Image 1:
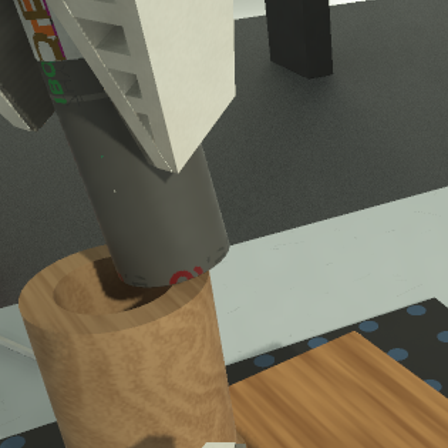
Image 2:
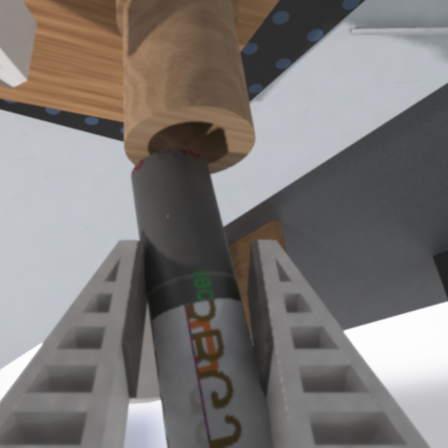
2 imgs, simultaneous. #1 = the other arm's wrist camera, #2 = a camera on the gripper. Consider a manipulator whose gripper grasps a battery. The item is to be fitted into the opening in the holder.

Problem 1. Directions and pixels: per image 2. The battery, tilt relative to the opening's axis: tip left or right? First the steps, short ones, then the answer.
Tip at (169, 171)
50 mm back along its center line: (207, 367)
If it were straight, that would be at (183, 373)
The difference has a component of 24.4 px right
At about 4.71 px/mm, that's 24.4 / 4.71 = 5.2 mm
Its back end leans asin(5.2 / 50) = 6° that way, so its tip points left
Answer: Left
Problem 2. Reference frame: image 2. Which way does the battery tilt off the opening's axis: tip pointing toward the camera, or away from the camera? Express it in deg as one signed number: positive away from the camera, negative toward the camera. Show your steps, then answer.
If it were straight, the battery would be seen about 61° from end-on
It's seen about 57° from end-on
Its back end leans 61 - 57 = 4° toward the camera, so its tip points away from the camera
Answer: 4
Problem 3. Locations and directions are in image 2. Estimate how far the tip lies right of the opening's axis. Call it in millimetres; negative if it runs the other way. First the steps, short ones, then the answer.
Tip at (169, 171), opening at (190, 146)
Gap along the axis ≈ 1.3 mm
Pushed straight in, it lands at (169, 166)
Its miss has a component of 22.7 px left
Scale that way ≈ 3.8 px/mm
Offset = 22.7 / 3.8 = 6.0 mm
Answer: -6.0
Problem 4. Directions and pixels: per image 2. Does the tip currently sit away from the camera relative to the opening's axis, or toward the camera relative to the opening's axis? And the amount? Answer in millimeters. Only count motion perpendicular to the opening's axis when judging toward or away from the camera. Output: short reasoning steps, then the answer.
Image 2: tip at (169, 171), opening at (190, 146)
Image 1: tip at (174, 259), opening at (116, 282)
Let g be the gap along the axis, d the offset away from image 2's camera, and s the offset to the right in image 2
s ≈ -6.0 mm
In image 2 it looks 6.1 mm out along the axis: 0.85 g + 0.53 d + 0.02 s = 6.1
In image 1 it looks 11.1 mm across the axis (right is positive): 0.76 d - 0.65 s = 11.1
Solving: g = 1.4 mm, d = 9.5 mm
Answer: Away, 9.5 mm
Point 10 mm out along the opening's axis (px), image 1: (103, 232)
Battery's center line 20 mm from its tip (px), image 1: (141, 157)
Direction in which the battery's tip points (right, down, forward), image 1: [0.16, 0.83, 0.53]
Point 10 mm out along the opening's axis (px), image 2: (193, 181)
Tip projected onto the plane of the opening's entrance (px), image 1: (175, 265)
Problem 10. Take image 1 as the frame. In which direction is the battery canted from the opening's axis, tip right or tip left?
Right
